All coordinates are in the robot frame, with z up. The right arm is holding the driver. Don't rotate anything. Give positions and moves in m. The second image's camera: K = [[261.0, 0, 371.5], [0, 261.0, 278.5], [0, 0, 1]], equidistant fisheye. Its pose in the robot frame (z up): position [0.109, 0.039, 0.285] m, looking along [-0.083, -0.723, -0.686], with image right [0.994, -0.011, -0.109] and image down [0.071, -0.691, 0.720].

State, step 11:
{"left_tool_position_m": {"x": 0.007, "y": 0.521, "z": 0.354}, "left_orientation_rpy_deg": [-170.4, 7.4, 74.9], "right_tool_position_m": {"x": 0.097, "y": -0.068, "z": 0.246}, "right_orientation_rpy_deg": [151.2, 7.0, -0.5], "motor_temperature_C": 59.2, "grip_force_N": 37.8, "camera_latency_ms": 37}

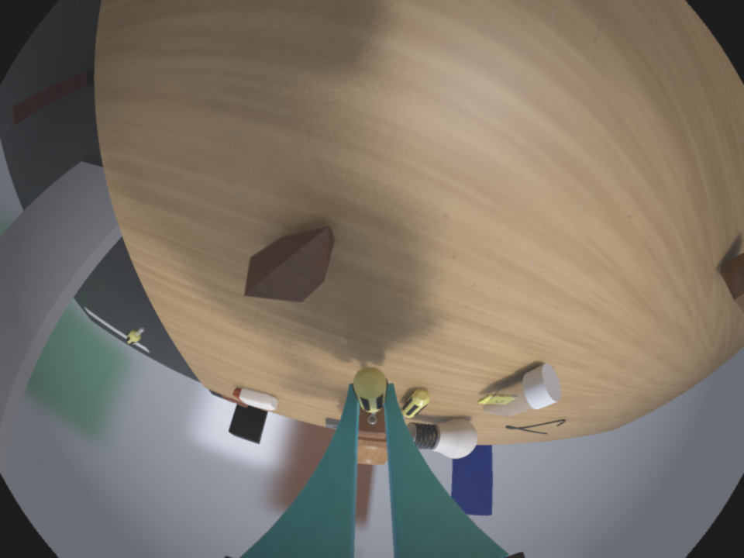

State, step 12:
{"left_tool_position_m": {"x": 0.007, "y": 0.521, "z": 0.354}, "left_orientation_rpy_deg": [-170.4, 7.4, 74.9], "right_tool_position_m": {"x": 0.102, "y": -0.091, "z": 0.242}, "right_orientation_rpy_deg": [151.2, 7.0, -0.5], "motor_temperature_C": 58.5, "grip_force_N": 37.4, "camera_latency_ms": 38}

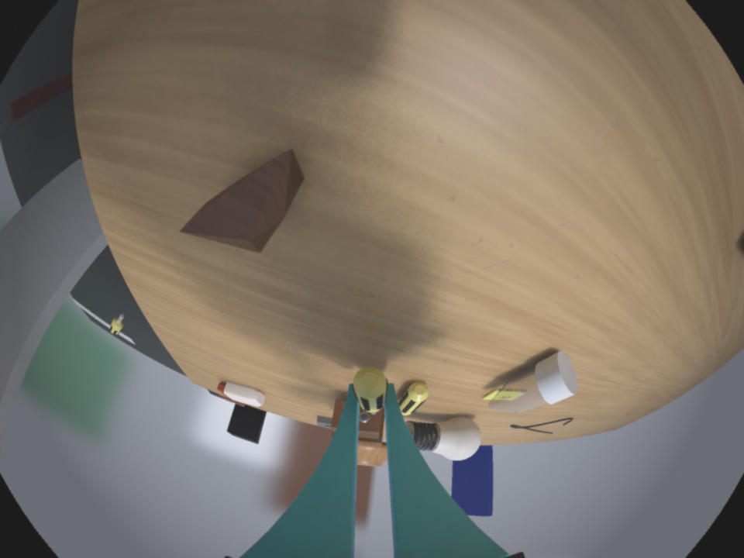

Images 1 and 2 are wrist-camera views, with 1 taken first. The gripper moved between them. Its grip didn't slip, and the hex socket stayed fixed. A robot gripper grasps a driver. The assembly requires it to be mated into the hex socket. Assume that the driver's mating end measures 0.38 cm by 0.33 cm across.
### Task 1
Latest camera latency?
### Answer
38 ms
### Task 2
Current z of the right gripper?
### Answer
0.242 m
